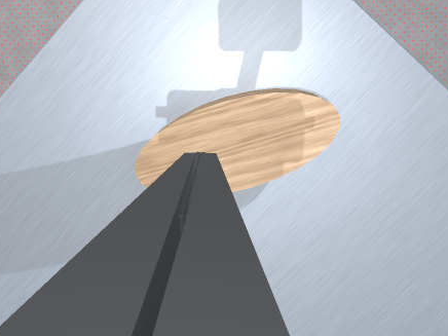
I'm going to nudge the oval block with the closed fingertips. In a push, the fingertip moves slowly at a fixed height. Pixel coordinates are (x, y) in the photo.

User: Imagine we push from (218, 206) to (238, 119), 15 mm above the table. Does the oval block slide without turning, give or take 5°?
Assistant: No.
